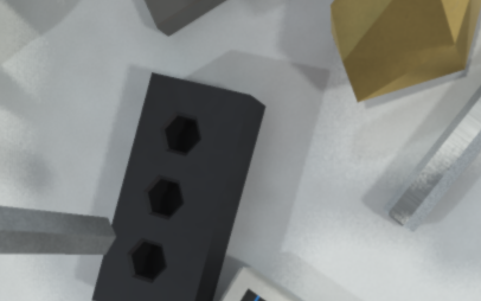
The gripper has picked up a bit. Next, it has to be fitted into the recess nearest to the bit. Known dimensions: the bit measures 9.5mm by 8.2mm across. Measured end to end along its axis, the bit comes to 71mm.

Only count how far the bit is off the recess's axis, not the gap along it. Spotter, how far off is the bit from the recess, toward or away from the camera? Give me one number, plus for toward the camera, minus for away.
+0.9 mm
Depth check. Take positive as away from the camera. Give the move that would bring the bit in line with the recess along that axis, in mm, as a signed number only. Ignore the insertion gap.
+0.9
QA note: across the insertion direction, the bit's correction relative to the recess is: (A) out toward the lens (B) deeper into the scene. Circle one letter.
B
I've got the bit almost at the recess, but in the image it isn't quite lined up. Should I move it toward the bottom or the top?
bottom
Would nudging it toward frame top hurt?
Yes
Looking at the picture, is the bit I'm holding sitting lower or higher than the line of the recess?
higher
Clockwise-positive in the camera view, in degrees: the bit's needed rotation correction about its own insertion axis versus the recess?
12°
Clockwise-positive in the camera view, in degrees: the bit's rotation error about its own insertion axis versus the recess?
-12°
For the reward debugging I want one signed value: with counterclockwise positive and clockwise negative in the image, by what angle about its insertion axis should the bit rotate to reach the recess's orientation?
-12°
